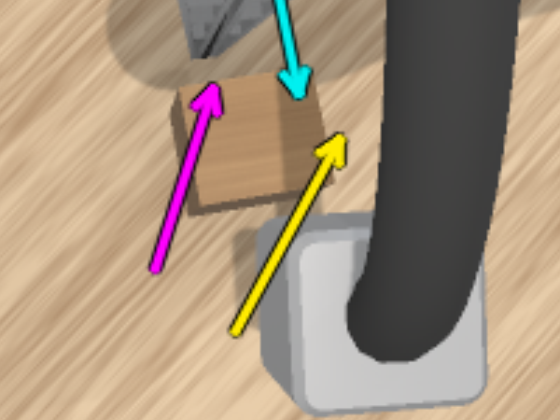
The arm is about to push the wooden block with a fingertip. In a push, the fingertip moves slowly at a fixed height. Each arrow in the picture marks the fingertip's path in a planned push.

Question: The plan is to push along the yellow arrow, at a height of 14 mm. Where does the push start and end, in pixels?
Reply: From (235, 332) to (339, 139)

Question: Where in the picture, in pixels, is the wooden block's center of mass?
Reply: (246, 145)

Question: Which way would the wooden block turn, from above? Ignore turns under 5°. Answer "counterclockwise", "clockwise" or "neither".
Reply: counterclockwise
